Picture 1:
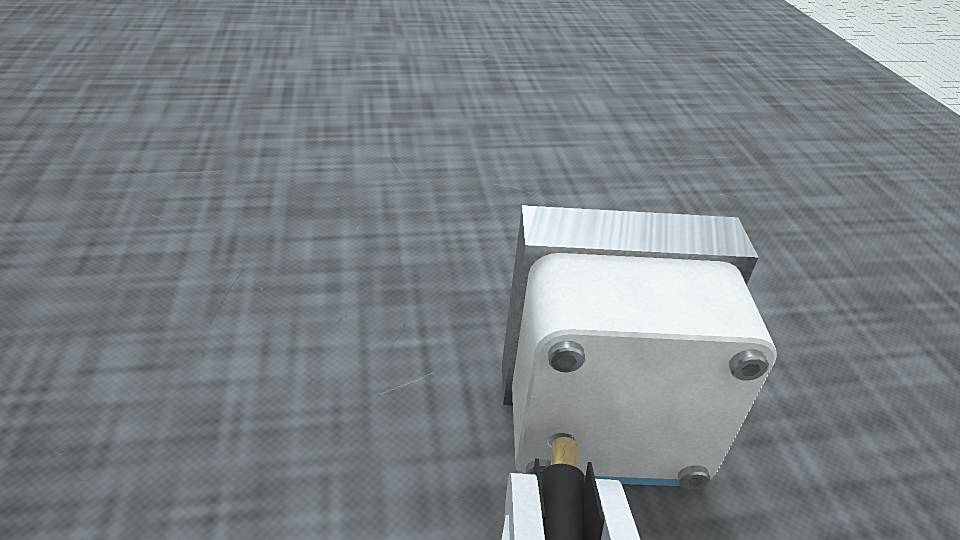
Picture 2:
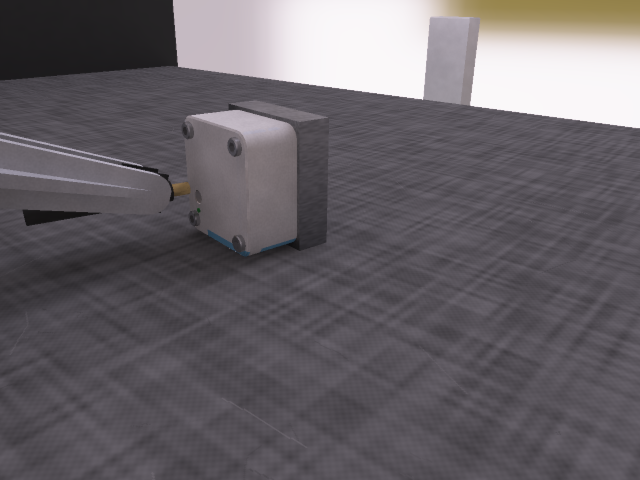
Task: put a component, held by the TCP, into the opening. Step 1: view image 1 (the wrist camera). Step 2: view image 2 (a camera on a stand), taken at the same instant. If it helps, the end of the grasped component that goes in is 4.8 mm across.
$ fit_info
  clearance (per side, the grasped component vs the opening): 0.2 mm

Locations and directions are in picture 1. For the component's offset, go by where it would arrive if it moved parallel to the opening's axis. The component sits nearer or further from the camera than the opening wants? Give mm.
Nearer, 4.3 mm.
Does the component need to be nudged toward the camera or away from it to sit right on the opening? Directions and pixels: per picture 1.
Away from it
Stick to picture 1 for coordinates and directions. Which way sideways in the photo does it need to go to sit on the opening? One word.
left
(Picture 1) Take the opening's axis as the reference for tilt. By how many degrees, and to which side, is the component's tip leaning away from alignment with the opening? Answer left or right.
8 degrees, right
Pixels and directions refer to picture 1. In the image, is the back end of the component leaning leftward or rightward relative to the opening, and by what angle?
Leftward, 8°
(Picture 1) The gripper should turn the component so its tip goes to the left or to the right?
So the tip goes to the left.
